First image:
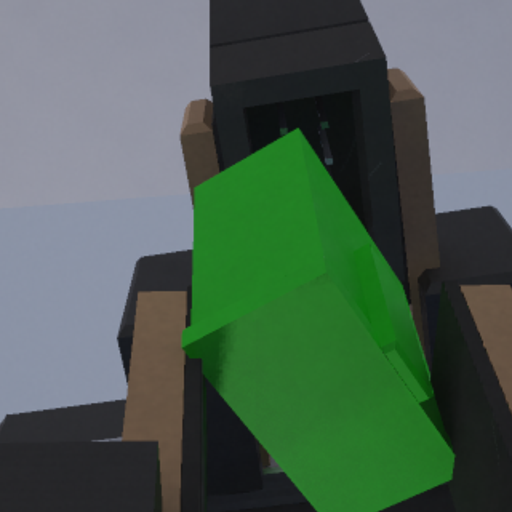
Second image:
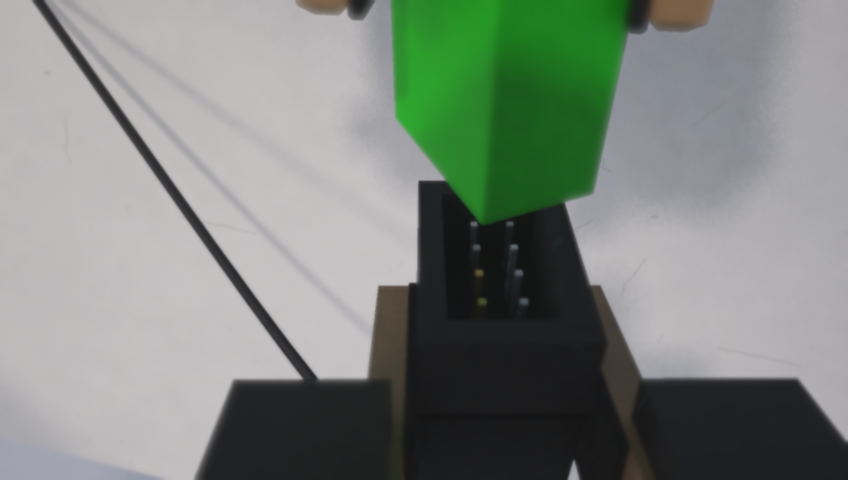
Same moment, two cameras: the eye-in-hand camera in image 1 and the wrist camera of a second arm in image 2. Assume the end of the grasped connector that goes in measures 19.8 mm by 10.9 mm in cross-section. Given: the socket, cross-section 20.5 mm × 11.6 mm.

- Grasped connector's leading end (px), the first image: (301, 236)
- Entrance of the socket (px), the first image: (312, 188)
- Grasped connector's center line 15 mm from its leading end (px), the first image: (317, 332)
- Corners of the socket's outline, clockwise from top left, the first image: (242, 107), (359, 89), (377, 262), (270, 277)
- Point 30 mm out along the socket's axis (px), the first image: (350, 373)
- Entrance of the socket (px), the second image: (498, 249)
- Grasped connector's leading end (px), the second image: (484, 154)
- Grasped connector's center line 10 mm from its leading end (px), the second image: (491, 55)
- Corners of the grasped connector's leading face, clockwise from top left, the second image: (395, 120), (486, 101), (592, 196), (482, 227)
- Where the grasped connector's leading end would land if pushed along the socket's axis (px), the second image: (478, 242)
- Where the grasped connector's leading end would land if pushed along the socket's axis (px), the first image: (292, 181)
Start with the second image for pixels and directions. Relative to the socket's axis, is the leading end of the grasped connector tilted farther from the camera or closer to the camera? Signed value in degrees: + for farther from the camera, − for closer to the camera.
0.0
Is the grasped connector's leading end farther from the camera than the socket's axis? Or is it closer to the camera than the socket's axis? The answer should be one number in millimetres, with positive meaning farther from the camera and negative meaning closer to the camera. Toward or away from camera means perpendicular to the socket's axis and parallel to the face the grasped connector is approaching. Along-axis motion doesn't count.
+1
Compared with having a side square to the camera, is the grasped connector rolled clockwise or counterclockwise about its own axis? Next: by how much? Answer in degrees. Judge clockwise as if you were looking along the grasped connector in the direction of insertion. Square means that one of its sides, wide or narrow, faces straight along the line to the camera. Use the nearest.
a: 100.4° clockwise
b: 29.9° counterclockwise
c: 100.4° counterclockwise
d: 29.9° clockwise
b
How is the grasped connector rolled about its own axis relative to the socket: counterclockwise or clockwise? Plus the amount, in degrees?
23.2° counterclockwise
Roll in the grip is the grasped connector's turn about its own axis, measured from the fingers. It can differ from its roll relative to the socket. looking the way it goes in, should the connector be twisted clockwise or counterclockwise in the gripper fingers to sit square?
clockwise
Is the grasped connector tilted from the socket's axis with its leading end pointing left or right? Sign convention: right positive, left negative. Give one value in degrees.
0.0
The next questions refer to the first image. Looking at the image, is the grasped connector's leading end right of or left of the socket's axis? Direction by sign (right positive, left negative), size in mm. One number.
-2
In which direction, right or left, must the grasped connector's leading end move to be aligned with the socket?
Right
